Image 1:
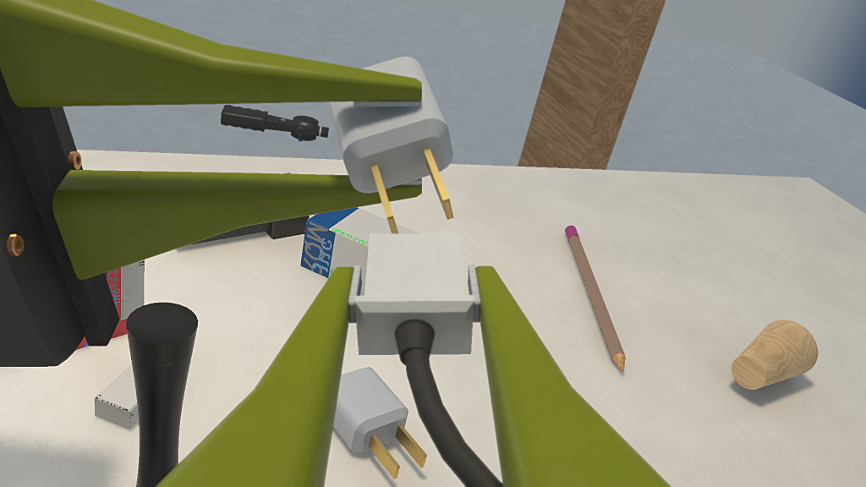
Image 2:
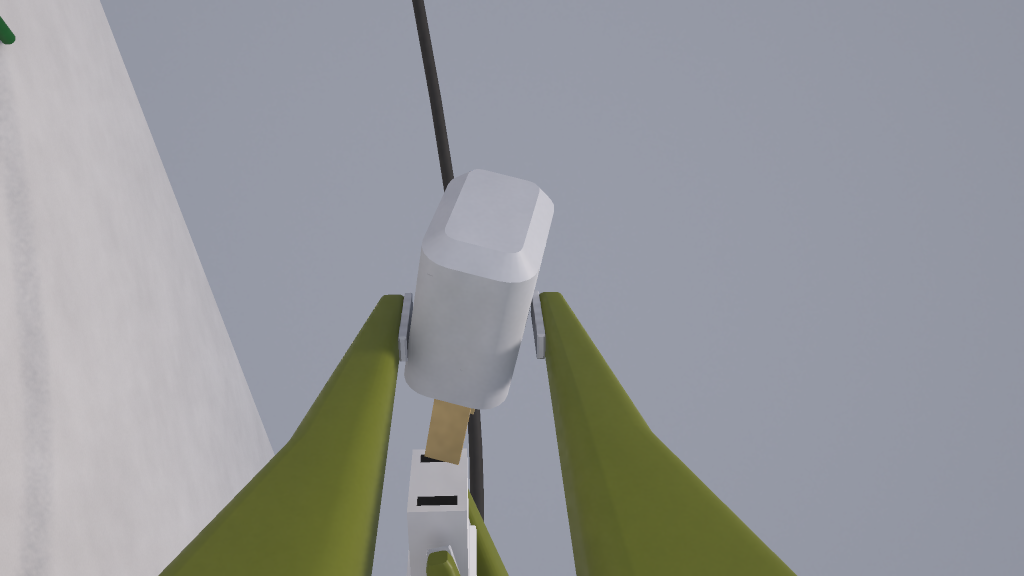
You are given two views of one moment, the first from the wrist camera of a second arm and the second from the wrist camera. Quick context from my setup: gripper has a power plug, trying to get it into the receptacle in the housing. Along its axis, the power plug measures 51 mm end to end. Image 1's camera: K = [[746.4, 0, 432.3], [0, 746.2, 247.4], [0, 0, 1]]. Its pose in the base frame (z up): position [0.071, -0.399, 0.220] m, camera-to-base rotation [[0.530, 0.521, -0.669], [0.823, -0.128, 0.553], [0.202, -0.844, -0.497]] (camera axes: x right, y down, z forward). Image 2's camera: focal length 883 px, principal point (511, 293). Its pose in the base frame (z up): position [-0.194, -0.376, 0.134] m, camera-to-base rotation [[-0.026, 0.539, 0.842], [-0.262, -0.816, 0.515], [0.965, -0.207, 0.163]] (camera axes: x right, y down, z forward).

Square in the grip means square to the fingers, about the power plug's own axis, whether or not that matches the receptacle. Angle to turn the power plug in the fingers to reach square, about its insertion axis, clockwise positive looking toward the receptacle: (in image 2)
-13°
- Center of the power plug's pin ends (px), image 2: (450, 433)
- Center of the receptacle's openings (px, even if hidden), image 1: (414, 254)
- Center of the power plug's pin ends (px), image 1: (421, 219)
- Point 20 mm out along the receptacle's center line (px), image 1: (415, 201)

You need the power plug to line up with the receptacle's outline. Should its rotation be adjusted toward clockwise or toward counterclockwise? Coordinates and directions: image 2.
It should be adjusted toward counterclockwise.

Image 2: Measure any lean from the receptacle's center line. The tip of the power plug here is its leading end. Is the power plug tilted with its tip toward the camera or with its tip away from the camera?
It's tilted 14° with its tip away from the camera.
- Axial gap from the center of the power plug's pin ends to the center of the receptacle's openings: 9.3 mm
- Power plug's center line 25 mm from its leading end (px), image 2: (469, 334)
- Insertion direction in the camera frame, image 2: [0.00, 0.90, 0.44]
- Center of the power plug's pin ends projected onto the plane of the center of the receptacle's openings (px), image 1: (421, 244)
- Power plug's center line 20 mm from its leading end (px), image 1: (400, 161)

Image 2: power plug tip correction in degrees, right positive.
9

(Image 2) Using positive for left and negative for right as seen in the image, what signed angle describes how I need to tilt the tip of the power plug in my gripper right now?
-9°
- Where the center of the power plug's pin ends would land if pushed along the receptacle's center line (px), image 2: (451, 473)

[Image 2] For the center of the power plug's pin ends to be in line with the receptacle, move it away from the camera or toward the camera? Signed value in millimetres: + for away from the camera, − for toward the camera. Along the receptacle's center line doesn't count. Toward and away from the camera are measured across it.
-1.2

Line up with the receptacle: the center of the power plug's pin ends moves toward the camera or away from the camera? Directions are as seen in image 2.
Toward
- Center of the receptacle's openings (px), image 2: (438, 478)
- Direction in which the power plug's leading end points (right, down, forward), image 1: [0.25, 0.71, -0.66]
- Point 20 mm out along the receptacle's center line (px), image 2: (434, 388)

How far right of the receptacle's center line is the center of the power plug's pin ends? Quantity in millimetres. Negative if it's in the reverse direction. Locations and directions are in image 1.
1.4

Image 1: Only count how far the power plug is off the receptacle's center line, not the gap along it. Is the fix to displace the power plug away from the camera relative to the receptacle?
Yes
